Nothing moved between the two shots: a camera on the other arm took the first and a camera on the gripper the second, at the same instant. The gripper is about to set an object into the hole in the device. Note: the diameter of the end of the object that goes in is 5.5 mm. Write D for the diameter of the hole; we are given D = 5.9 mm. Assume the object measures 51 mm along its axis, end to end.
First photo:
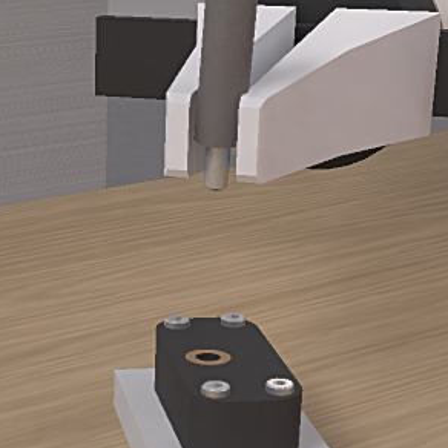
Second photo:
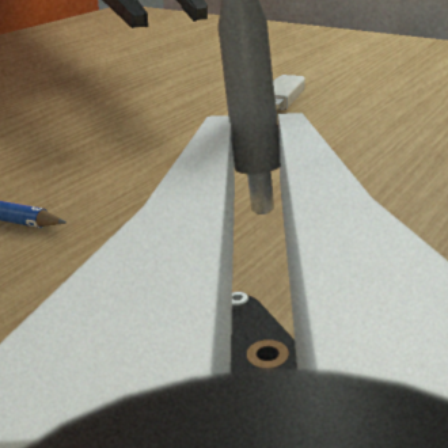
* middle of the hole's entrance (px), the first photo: (208, 357)
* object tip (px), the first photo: (215, 187)
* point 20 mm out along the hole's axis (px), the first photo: (211, 273)
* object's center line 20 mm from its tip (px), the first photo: (222, 99)
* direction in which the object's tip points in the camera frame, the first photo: [-0.02, 0.87, 0.49]
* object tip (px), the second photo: (263, 211)
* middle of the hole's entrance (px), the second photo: (267, 353)
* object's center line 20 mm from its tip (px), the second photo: (254, 128)
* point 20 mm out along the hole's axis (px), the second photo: (265, 284)
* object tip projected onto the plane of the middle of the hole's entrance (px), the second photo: (267, 353)
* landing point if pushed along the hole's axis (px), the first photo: (207, 357)

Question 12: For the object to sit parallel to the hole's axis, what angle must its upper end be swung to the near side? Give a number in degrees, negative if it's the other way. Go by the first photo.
-7.2
